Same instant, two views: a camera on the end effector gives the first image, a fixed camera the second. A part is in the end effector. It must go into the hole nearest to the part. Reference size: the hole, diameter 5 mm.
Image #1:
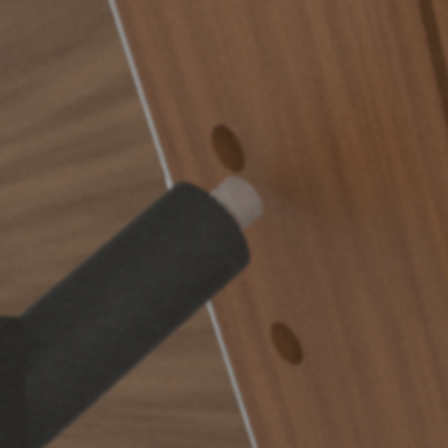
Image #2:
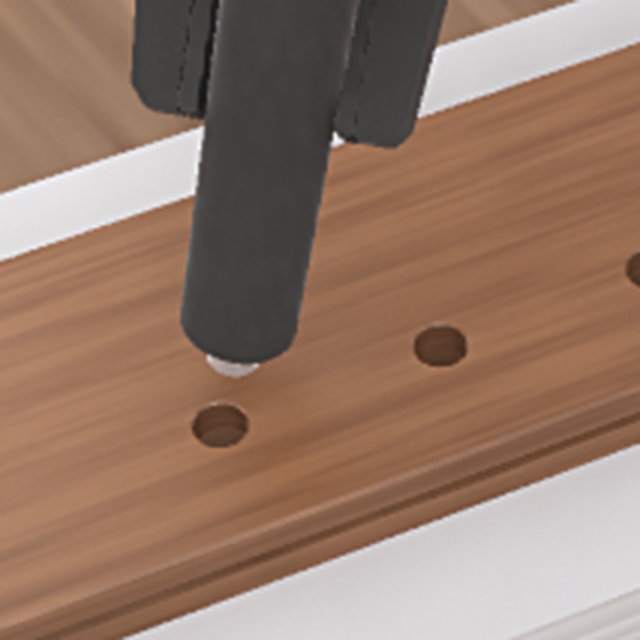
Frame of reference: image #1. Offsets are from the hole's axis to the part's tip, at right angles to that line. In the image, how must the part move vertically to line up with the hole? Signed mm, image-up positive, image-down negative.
+5 mm

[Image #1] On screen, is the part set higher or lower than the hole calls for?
lower

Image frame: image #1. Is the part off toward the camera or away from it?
toward

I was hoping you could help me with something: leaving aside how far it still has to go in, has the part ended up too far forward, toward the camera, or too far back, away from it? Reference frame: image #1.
forward

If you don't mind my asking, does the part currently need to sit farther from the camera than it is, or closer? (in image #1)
farther

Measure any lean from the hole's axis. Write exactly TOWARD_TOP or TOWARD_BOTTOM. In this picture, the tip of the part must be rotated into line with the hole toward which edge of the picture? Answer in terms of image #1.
TOWARD_BOTTOM

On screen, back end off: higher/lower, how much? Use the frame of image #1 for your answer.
Lower, 11°

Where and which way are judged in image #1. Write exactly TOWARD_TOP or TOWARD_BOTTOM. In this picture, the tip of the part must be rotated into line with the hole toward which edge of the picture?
TOWARD_BOTTOM

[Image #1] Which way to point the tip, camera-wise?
Away from the camera.

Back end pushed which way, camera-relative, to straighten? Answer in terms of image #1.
Toward the camera.

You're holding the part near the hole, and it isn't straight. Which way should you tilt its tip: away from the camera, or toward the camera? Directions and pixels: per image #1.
away
